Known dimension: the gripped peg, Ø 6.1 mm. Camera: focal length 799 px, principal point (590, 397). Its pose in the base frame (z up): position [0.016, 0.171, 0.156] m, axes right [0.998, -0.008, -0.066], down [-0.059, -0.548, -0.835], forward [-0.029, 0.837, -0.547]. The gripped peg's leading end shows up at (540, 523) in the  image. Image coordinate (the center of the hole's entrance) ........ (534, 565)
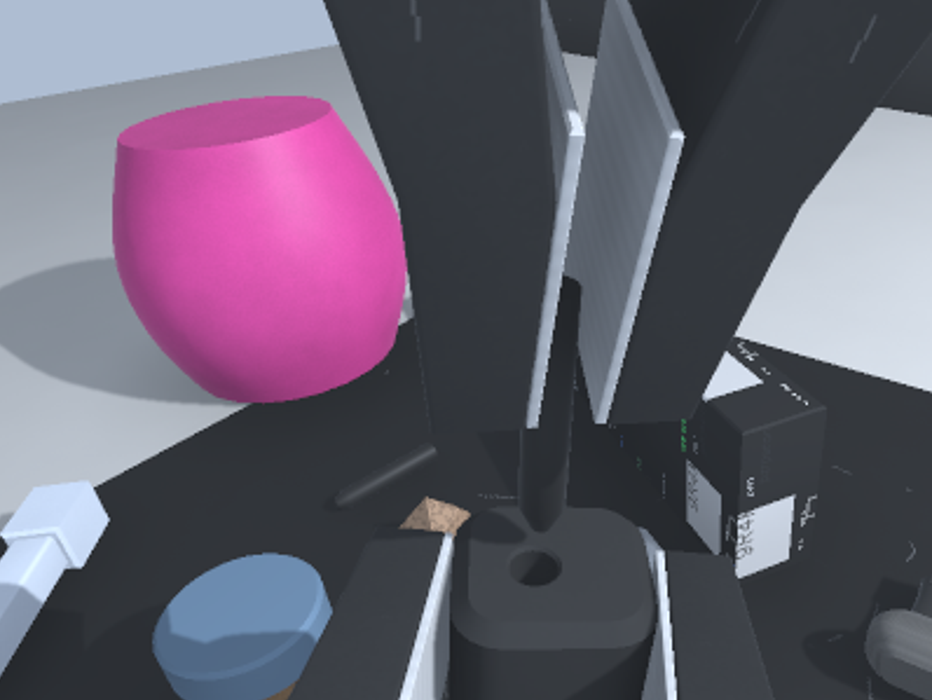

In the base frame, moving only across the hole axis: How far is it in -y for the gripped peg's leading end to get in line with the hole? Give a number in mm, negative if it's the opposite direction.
4
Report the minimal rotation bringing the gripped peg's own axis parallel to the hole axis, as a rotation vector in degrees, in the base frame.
[-2, 1, 0]
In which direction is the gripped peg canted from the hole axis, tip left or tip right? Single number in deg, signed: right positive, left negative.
1.4
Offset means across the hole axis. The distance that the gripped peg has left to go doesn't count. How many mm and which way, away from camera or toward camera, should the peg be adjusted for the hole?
4 mm toward the camera.
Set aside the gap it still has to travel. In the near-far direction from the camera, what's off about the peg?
It's too far from the camera.
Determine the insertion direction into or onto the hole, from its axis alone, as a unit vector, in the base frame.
[-0.16, 0.00, -0.99]
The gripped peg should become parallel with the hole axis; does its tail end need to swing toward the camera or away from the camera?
away
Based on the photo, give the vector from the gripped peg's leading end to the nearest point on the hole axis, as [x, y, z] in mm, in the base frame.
[-0.5, -3.9, 0.1]
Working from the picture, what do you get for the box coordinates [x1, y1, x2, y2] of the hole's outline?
[509, 548, 558, 583]
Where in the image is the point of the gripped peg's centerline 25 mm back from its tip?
(549, 365)
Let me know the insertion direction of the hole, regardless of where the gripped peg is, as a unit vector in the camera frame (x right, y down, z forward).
[-0.10, 0.83, 0.54]
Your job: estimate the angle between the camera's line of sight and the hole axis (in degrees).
44.9°
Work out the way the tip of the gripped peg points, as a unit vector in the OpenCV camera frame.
[-0.07, 0.81, 0.58]
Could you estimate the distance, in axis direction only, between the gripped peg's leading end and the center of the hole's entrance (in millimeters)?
4 mm
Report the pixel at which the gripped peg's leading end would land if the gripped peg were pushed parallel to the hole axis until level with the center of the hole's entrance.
(539, 544)
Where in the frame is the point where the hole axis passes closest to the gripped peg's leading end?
(535, 544)
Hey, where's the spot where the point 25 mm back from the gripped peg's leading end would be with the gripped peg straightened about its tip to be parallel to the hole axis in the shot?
(554, 360)
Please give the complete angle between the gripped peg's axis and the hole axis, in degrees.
2.8°
